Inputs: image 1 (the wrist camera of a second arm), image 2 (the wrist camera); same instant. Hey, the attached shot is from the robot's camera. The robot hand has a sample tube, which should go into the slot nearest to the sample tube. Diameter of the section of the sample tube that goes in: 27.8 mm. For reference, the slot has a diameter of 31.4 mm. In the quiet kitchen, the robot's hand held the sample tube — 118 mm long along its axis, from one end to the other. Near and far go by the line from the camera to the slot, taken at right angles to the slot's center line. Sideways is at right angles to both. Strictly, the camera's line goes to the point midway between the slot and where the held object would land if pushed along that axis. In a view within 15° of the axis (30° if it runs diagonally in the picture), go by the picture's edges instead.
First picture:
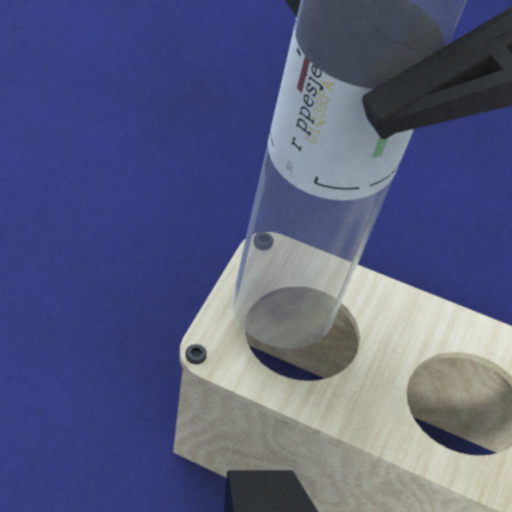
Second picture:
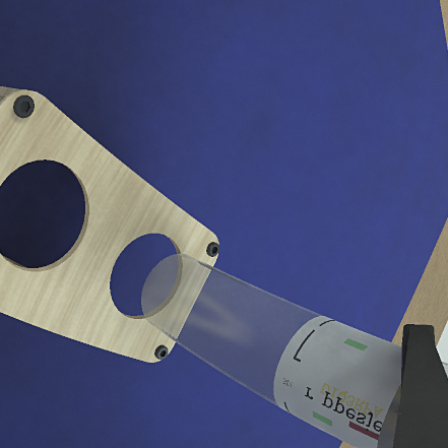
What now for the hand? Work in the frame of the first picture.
Shift the sample tube 0.68 cm right and 0.13 cm to the near side. Then guide it straight in.
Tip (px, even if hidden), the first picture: [283, 306]
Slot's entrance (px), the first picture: [302, 332]
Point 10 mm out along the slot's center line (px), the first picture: [308, 310]
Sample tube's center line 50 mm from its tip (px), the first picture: [324, 177]
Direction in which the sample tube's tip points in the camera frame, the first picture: [-0.04, 0.50, 0.87]
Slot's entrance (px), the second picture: [148, 277]
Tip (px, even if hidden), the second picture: [172, 291]
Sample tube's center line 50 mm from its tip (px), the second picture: [283, 352]
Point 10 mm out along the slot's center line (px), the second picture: [165, 288]
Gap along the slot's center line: 0.70 cm
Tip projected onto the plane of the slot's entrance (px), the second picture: [160, 284]
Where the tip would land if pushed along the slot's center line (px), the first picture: [279, 321]
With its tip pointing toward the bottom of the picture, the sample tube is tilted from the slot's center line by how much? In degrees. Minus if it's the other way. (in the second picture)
1
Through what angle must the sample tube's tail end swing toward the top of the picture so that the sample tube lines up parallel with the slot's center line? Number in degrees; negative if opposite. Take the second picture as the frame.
-1
